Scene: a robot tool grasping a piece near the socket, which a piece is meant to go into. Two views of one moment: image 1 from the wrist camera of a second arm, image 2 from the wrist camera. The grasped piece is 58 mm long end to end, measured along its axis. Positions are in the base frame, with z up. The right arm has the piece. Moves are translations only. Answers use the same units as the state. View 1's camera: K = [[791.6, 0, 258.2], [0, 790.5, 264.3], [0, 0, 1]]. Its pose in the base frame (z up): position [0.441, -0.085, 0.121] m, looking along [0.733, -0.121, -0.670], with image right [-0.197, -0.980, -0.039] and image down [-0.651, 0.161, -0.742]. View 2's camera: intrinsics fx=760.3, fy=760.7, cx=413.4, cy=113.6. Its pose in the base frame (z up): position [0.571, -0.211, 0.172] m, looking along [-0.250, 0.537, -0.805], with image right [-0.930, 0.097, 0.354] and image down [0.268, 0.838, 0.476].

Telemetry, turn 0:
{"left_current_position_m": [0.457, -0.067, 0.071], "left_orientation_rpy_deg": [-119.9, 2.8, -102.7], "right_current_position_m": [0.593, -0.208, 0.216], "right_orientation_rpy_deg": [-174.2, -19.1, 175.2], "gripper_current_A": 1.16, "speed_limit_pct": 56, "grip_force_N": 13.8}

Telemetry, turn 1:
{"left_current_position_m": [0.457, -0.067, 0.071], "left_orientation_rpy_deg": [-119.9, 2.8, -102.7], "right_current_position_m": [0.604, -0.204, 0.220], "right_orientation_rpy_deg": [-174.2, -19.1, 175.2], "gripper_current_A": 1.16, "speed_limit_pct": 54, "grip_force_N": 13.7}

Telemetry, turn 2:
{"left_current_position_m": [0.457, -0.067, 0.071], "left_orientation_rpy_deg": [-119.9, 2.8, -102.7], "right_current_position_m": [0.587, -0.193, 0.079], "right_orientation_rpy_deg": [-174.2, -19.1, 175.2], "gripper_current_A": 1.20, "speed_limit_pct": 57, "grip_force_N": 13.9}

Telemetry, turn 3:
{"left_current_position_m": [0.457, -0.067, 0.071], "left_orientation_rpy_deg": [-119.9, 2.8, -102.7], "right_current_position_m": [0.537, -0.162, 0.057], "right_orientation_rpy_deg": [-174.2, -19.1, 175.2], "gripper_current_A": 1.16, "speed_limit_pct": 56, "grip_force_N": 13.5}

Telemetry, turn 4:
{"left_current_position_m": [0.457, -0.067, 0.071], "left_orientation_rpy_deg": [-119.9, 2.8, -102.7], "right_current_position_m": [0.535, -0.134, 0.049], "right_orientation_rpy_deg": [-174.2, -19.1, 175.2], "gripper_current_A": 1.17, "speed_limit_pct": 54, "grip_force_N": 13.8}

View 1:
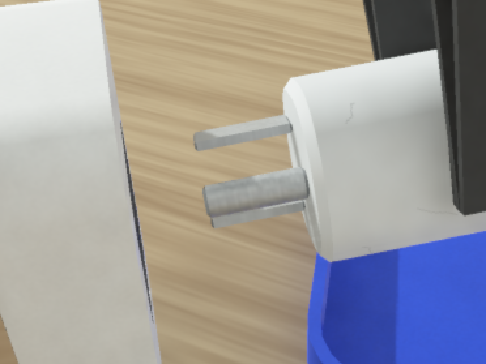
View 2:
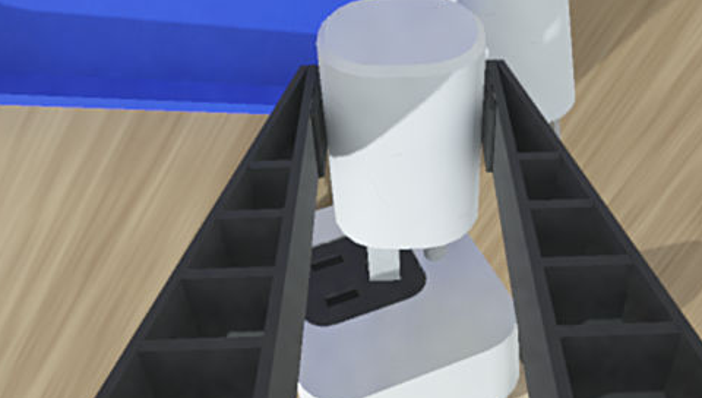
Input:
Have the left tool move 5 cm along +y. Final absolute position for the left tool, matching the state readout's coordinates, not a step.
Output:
[0.457, -0.017, 0.071]
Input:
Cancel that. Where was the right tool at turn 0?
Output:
[0.593, -0.208, 0.216]
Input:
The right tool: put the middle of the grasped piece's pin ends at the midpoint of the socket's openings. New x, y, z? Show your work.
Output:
Now at [0.535, -0.134, 0.049]
Move by [0.010, 0.011, -0.012]
x: 0.535 + 0.010 = 0.545
y: -0.134 + 0.011 = -0.123
z: 0.049 - 0.012 = 0.037
Answer: [0.545, -0.123, 0.037]
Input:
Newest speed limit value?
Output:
54%
